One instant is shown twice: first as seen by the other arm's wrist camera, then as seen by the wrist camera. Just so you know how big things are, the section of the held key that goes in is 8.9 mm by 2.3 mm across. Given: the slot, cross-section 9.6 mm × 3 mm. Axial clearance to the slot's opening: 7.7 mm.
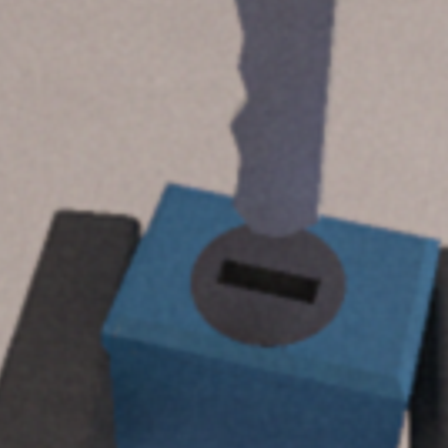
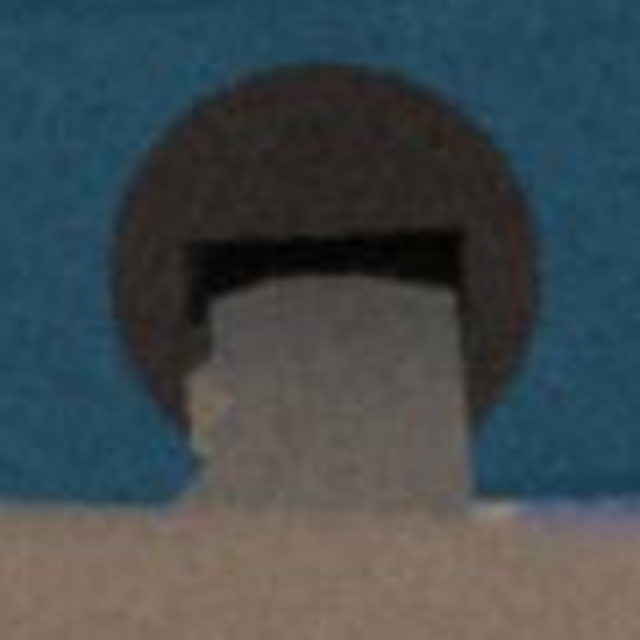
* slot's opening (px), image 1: x=268, y=281
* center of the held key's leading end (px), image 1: x=270, y=225
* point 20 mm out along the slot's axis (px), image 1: x=274, y=136
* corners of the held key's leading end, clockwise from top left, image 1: x=259, y=213, x=287, y=219, x=281, y=237, x=253, y=231
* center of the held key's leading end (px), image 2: x=317, y=311
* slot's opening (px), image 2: x=325, y=277
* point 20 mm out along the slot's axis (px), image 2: x=318, y=416
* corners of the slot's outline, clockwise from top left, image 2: x=182, y=240, x=464, y=227, x=467, y=313, x=187, y=327
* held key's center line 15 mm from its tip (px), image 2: x=312, y=422
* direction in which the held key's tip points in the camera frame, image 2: [0.01, -0.29, 0.96]
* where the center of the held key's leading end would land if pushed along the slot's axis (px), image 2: x=320, y=262
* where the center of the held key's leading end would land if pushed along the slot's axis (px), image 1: x=268, y=277
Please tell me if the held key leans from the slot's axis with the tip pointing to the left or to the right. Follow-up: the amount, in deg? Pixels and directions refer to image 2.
0°
